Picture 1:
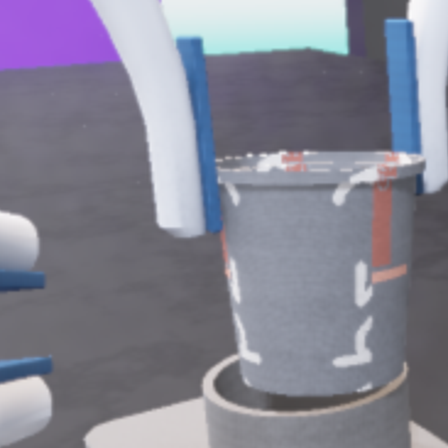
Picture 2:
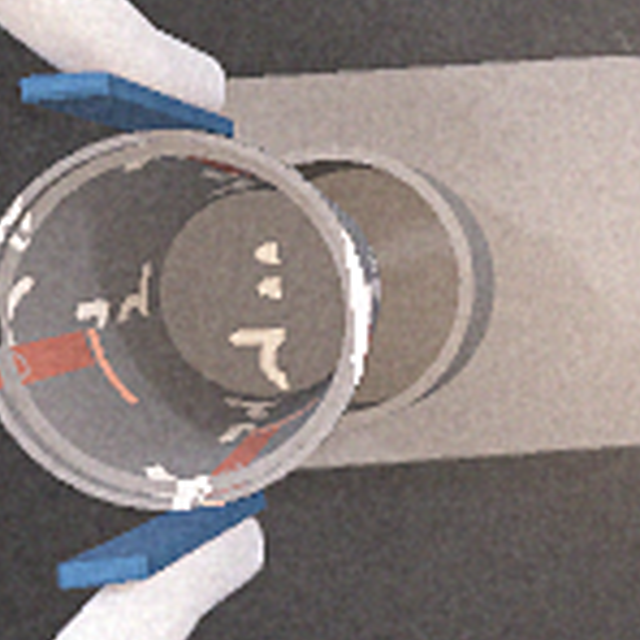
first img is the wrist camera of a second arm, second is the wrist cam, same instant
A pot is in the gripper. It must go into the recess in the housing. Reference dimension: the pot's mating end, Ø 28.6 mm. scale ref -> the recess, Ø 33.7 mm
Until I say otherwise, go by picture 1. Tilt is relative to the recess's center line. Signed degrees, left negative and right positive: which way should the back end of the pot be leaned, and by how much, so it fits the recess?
-1.8°
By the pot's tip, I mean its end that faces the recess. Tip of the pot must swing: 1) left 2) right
2
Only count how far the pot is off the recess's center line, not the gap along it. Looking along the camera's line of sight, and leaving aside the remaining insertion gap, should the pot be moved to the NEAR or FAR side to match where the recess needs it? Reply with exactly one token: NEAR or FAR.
FAR
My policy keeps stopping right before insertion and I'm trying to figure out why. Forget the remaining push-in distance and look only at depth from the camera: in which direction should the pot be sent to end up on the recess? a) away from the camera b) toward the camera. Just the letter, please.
a
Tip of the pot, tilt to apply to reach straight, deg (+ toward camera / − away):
-5.4°
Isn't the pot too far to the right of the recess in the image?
Yes
